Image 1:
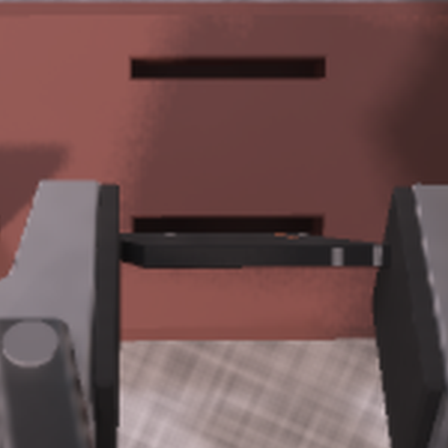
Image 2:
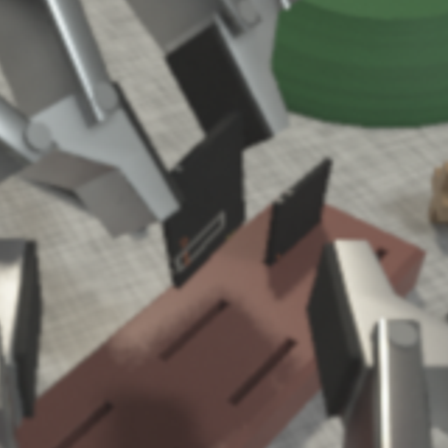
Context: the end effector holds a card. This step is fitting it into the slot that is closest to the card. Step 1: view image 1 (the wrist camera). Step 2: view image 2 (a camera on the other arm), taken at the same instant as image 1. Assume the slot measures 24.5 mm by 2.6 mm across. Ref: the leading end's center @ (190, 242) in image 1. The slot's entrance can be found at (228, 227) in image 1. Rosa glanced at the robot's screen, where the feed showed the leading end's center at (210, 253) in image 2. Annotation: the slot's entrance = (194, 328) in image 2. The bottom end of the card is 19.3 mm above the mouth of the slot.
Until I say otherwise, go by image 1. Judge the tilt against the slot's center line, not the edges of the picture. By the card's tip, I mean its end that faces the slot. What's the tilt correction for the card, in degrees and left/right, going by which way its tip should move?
12° right

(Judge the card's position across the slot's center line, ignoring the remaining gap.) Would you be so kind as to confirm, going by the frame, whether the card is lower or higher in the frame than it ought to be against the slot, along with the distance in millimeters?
Lower, 0.9 mm

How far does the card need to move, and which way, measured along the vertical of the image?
0.9 mm toward the top

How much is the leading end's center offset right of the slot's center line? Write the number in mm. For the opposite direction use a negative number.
-5.6

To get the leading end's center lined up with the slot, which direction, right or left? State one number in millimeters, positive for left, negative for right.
-5.6

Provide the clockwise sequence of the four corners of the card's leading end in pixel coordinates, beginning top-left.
(86, 232), (290, 232), (289, 250), (86, 251)

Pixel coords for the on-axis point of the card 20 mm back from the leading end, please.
(237, 250)

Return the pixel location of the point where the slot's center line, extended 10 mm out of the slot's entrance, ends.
(233, 230)

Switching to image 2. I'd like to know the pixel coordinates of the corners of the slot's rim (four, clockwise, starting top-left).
(156, 355), (221, 298), (229, 303), (165, 360)

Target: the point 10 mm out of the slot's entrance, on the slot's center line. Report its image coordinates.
(195, 298)

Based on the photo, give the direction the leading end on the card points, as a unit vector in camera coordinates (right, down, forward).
[0.14, 0.51, 0.85]

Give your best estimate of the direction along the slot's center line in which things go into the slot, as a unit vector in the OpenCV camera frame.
[0.01, 0.65, 0.76]

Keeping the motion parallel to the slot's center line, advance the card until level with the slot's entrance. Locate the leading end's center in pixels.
(205, 314)

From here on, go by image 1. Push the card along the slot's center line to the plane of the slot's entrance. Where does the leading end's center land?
(185, 234)

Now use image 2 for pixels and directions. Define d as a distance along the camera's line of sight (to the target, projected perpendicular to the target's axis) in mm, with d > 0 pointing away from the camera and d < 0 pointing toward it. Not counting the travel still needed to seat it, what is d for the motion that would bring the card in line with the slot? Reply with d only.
-5.0
